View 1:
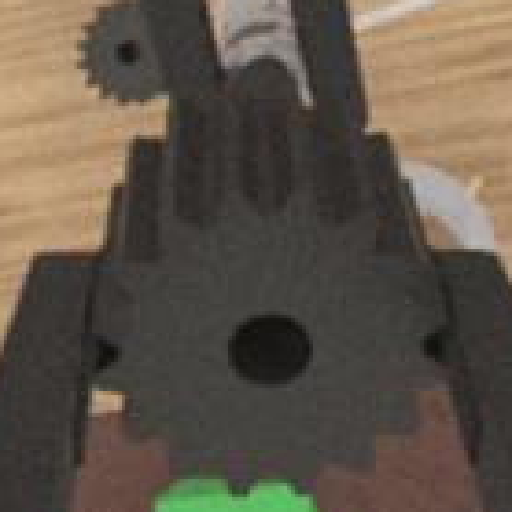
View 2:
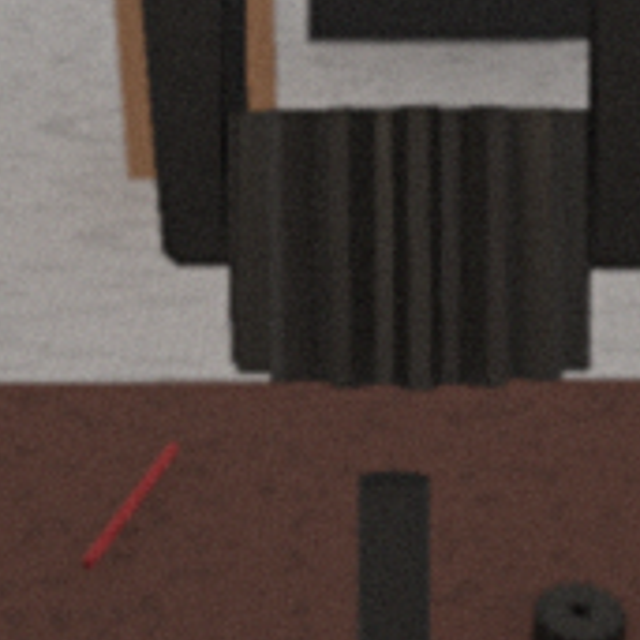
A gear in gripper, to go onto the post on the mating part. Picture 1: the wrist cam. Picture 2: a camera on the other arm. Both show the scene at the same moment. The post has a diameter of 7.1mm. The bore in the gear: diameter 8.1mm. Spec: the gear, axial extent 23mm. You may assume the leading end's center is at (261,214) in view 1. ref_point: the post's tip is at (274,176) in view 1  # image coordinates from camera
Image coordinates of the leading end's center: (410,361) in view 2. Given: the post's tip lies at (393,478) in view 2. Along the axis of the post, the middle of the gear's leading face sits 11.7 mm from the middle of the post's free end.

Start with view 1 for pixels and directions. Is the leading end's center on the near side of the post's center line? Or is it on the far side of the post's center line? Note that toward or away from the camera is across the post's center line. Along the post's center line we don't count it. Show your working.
View 1: leading end at (261,214), post at (274,176)
View 2: leading end at (410,361), post at (393,478)
Let g be the gap along the axis, d the offset away from view 1's camera, and s the offset to the right in view 1
s ≈ -1.9 mm
In view 1 it looks 3.9 mm out along the axis: 0.51 g + 0.86 d + 0.01 s = 3.9
In view 2 it looks 10.8 mm out along the axis: 0.97 g + 0.22 d + 0.02 s = 10.8
Solving: g = 11.7 mm, d = -2.4 mm
Final answer: Near side

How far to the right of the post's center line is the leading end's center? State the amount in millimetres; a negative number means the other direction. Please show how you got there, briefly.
Leading end at (261,214), post at (274,176)
Gap along the axis ≈ 11.7 mm
Pushed straight on, it lands at (257,160)
Its miss has a component of 15.7 px left
Scale that way ≈ 8.3 px/mm
Offset = 15.7 / 8.3 = 1.9 mm
Final answer: -1.9

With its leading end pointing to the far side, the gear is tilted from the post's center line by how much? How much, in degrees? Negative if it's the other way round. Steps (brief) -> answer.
If it were straight, the gear would be seen about 32° from end-on
It's seen about 32° from end-on
Its tail end leans 32 - 32 = 0°
Final answer: 0
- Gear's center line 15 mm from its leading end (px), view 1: (266,295)
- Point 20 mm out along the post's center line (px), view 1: (283,274)
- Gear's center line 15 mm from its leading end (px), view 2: (409,203)
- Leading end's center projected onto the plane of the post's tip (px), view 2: (410,484)

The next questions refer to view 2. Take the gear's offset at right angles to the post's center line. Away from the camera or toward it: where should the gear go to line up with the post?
Away from it

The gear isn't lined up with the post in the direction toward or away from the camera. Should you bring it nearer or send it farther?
Farther
